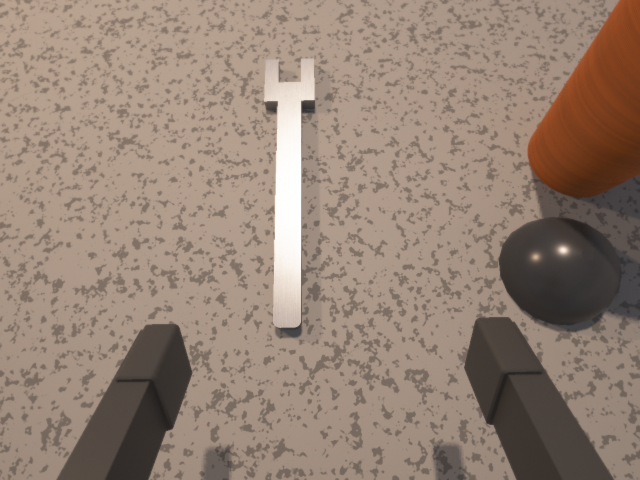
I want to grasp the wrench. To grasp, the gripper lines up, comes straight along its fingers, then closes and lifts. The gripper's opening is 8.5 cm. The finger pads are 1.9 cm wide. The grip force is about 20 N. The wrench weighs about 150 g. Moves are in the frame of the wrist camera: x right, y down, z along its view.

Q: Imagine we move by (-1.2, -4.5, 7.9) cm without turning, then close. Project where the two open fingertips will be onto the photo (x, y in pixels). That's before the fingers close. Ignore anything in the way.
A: (217, 217) and (384, 213)

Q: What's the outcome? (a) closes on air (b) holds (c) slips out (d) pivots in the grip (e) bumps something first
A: b

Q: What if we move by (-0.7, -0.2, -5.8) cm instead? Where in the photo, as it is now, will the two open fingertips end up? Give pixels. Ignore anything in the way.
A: (5, 444) and (569, 434)

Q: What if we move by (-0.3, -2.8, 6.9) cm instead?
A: (230, 250) and (407, 246)

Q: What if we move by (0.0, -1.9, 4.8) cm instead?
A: (225, 274) and (424, 269)
